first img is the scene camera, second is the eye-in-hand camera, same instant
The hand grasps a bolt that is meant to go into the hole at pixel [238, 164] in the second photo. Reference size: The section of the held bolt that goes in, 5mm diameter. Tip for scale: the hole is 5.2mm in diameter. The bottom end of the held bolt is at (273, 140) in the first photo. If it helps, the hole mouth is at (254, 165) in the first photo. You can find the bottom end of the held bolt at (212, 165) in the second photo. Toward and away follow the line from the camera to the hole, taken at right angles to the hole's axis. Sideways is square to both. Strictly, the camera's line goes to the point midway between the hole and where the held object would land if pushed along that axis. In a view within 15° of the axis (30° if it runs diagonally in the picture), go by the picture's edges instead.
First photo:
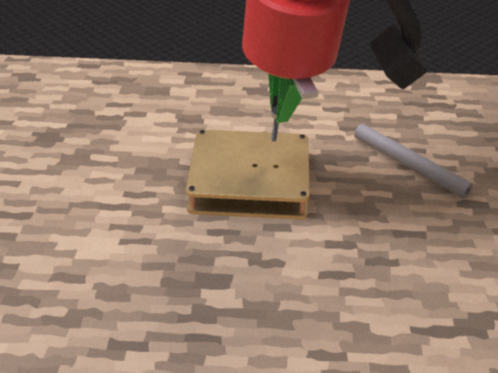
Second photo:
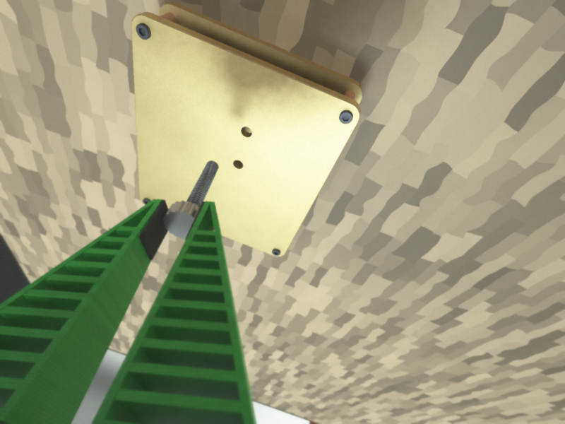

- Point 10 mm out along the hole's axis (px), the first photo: (255, 156)
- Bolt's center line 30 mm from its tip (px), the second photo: (187, 217)
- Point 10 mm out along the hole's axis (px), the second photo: (231, 176)
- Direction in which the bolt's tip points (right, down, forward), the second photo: [0.09, -0.65, 0.75]
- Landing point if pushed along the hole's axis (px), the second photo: (234, 133)
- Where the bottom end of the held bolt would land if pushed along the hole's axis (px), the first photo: (272, 162)

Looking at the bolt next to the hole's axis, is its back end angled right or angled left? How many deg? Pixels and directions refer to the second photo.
Right, 5 deg

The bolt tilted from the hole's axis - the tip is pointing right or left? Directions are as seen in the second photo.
Left

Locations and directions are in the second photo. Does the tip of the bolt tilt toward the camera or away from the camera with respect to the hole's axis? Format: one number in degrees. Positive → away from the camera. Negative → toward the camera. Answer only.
6

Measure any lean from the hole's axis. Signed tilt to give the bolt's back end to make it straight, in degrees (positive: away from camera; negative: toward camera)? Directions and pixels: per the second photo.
+6°

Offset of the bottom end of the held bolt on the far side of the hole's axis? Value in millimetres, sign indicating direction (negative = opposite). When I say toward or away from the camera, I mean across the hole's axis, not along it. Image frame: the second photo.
-13.9

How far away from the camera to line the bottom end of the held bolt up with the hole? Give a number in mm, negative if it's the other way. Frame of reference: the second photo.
13.9

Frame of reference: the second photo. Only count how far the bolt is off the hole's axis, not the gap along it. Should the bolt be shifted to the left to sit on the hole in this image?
No

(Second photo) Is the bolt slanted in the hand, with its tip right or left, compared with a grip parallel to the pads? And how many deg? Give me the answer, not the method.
0 deg
